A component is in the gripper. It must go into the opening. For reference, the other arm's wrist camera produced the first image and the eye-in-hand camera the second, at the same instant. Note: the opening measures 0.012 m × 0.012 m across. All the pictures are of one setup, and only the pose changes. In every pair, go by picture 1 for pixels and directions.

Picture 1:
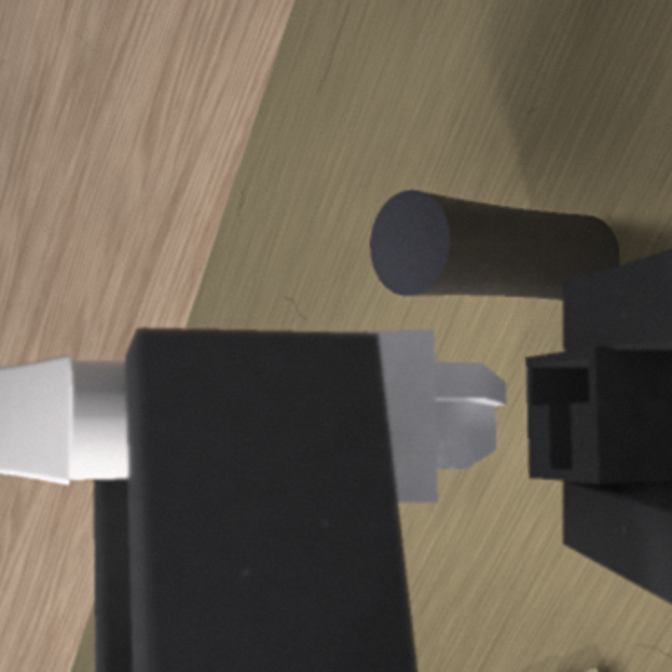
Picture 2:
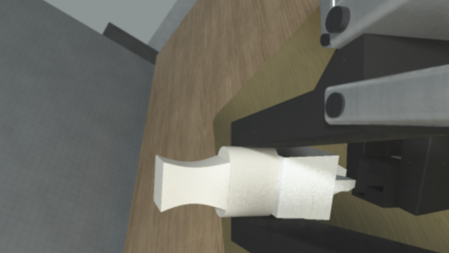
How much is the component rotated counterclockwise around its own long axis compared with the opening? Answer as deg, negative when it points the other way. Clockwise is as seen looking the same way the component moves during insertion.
0
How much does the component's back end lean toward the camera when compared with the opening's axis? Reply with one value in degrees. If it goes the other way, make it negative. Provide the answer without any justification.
0
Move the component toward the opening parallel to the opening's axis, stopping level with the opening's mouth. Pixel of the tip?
(559, 416)

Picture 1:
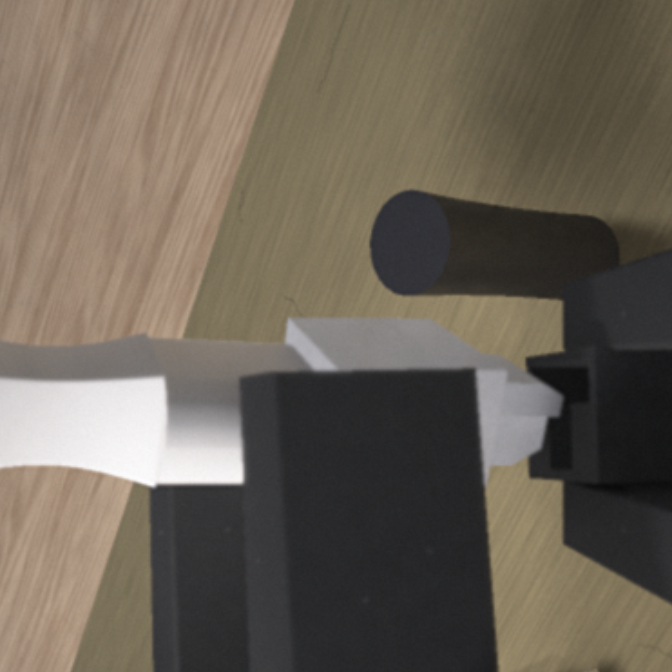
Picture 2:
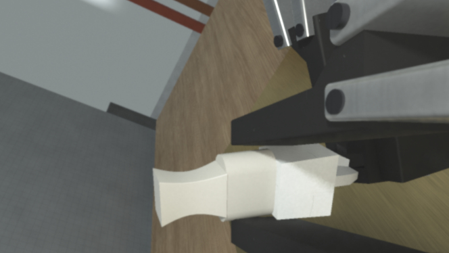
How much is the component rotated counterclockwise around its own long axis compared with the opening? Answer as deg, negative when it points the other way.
-21
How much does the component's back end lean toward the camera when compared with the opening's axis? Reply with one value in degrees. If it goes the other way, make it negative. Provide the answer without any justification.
-1
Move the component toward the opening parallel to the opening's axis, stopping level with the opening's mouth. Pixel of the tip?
(543, 415)

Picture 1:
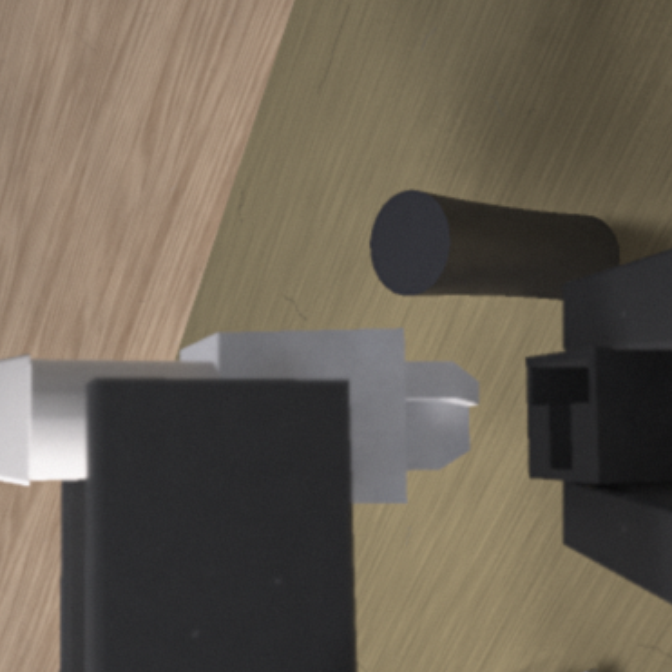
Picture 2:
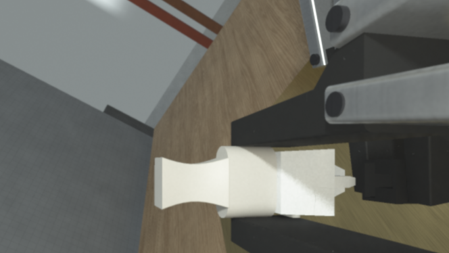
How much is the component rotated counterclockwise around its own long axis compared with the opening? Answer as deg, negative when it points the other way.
0
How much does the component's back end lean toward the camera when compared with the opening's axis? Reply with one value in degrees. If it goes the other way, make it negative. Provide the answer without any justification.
0
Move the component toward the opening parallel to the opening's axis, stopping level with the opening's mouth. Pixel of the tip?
(559, 416)

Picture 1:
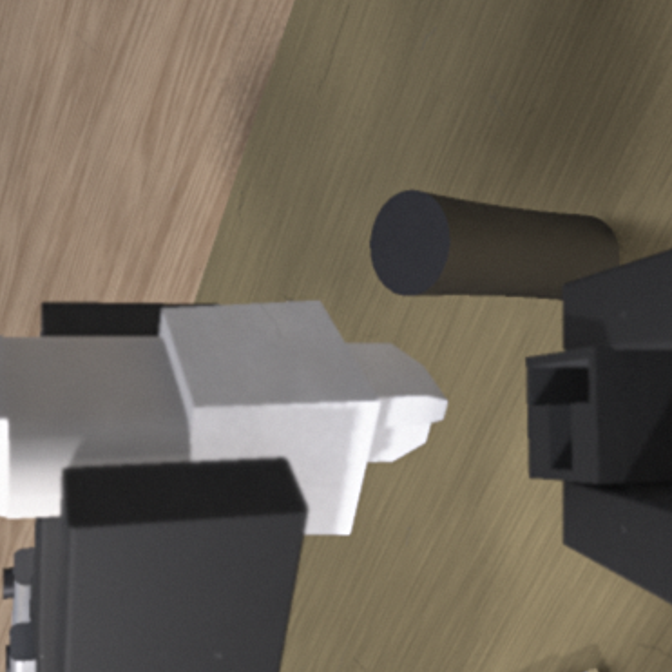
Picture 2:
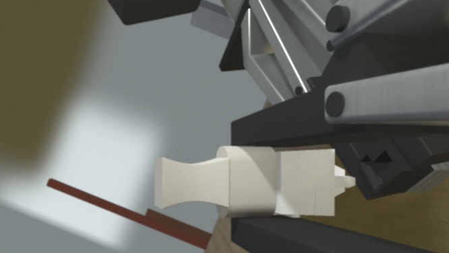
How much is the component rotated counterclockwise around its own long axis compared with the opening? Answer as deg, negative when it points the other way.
-36
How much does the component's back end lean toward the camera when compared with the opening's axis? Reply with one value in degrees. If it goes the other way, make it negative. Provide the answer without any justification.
1
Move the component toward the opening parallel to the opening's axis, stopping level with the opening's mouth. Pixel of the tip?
(535, 409)

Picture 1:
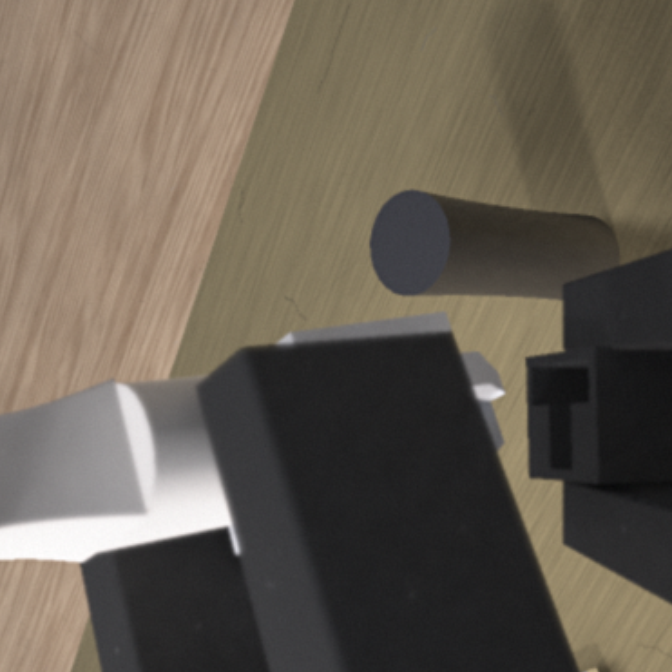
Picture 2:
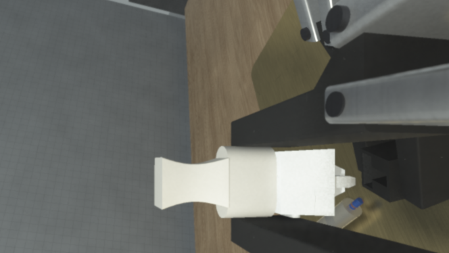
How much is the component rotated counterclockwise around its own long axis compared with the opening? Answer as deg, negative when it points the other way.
17
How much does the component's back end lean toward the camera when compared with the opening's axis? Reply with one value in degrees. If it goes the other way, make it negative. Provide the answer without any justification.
17
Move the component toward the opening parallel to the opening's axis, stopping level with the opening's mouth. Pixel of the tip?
(559, 414)

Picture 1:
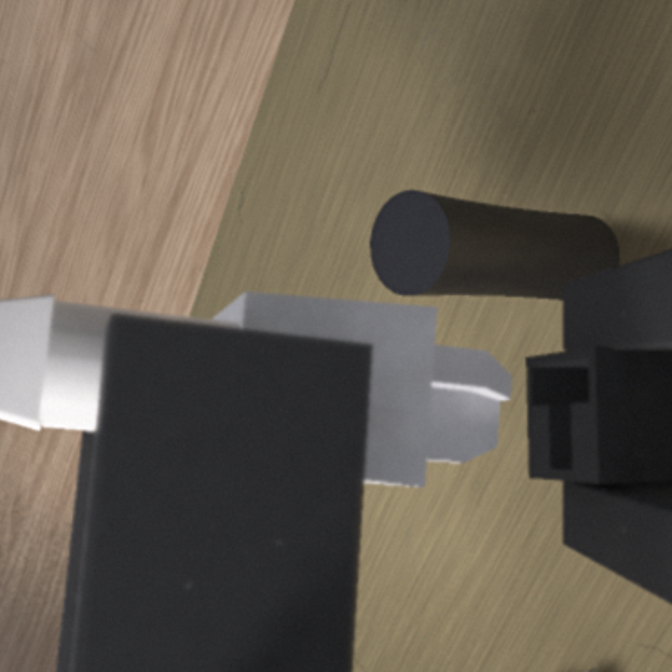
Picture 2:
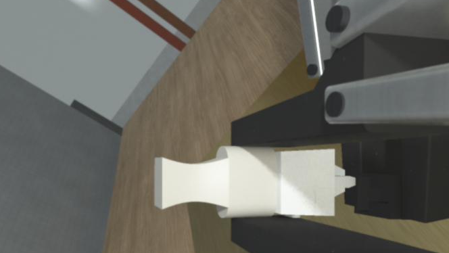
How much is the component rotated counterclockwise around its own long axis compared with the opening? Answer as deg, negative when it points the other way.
1
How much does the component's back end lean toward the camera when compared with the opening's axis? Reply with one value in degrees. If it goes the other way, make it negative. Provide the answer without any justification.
-3
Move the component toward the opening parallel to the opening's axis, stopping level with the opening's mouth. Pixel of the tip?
(581, 411)
